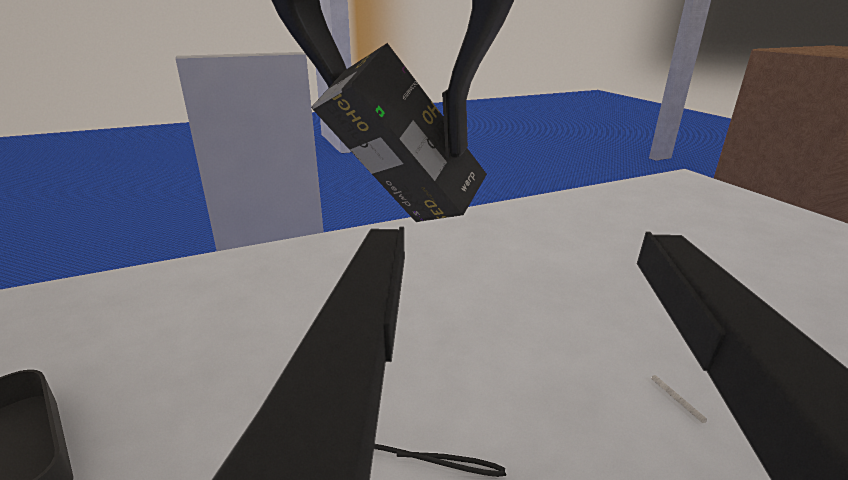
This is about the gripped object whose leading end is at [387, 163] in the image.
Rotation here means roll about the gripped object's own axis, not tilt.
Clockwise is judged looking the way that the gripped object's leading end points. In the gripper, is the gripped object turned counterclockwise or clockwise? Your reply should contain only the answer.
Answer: Clockwise
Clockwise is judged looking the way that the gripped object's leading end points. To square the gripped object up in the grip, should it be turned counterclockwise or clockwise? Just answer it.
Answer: Counterclockwise
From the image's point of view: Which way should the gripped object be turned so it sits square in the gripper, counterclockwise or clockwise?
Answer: Clockwise
